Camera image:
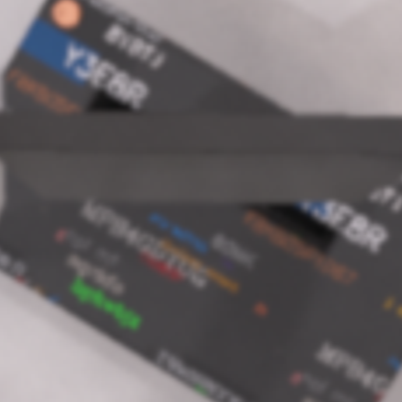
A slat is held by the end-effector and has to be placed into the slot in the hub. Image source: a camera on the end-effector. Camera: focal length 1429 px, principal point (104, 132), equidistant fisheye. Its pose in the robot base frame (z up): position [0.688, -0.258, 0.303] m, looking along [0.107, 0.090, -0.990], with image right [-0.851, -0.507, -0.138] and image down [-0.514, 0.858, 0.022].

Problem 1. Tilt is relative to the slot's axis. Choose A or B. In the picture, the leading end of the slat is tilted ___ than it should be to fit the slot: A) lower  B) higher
A
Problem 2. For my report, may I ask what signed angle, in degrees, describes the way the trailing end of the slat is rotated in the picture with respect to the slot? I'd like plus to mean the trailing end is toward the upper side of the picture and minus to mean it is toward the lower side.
+8°
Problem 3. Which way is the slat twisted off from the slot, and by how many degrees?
Counterclockwise, 31°
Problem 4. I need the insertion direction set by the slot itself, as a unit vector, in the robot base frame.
[0.00, 0.00, -1.00]
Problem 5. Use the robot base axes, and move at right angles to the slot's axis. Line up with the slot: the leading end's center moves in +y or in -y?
-y
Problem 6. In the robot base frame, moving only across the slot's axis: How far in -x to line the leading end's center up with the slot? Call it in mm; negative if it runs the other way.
-0.9
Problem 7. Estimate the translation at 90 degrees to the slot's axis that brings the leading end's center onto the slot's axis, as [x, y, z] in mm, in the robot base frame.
[0.9, -1.0, 0.0]
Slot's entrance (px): (212, 170)
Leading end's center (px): (201, 188)
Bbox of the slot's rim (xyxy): [85, 86, 339, 255]
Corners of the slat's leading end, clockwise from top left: (45, 172), (357, 175), (357, 203), (44, 199)
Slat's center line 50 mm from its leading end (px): (209, 156)
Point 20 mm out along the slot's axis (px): (205, 175)
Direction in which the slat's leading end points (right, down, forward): [0.05, 0.12, 0.99]
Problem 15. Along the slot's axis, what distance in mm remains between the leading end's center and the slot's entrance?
Can't tell exactly from nearly end-on: probably 28 to 56 mm. A side view would help.
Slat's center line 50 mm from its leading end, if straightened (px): (174, 211)
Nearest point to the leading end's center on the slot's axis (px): (199, 179)
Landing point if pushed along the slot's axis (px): (214, 177)
